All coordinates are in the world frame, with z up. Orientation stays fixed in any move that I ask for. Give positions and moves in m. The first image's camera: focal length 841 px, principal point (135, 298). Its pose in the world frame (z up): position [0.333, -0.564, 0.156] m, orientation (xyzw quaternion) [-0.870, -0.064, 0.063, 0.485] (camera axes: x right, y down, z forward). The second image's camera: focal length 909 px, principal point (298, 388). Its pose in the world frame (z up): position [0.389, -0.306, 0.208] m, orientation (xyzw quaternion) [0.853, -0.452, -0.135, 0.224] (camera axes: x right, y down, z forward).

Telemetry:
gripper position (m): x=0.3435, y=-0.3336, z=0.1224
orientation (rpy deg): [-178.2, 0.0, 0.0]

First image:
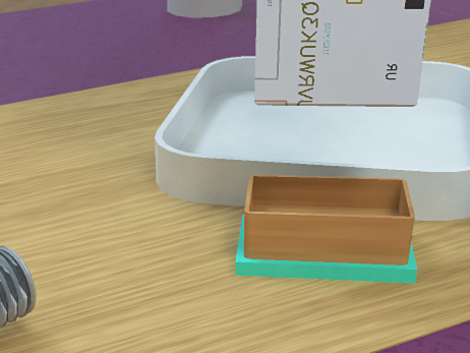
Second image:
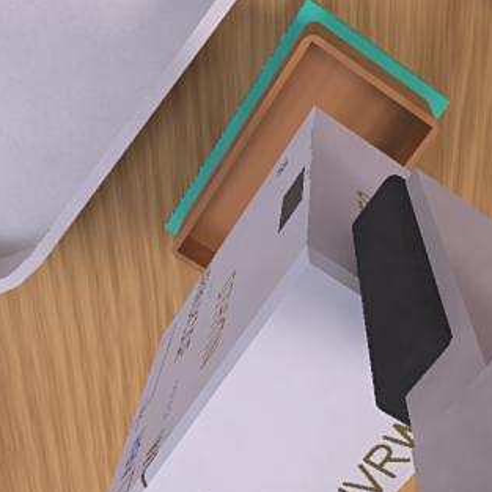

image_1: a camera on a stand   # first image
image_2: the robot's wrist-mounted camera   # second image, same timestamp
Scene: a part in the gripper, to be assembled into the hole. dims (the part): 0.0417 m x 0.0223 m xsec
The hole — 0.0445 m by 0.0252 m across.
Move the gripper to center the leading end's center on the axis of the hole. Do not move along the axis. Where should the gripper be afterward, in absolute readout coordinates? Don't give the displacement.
x=0.3442, y=-0.3325, z=0.1224
